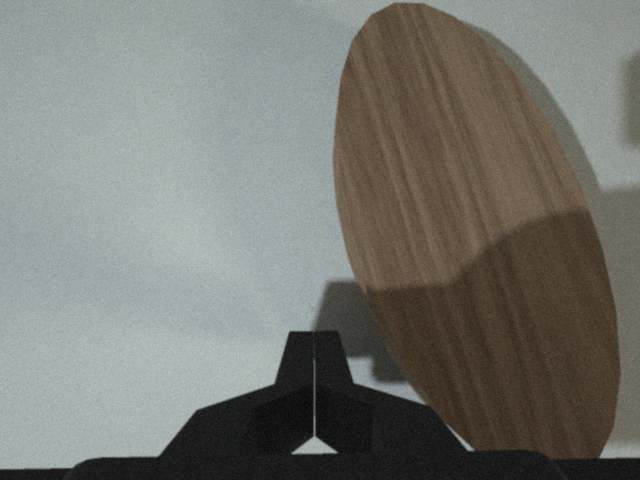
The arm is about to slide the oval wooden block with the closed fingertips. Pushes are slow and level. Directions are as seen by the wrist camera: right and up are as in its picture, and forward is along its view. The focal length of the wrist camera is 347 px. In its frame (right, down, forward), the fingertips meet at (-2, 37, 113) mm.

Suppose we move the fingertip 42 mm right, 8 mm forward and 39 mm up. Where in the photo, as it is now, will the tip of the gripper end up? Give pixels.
(436, 234)

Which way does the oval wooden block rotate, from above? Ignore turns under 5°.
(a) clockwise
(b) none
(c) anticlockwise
b

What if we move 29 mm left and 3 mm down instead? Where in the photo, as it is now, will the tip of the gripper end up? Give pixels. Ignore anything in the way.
(224, 361)
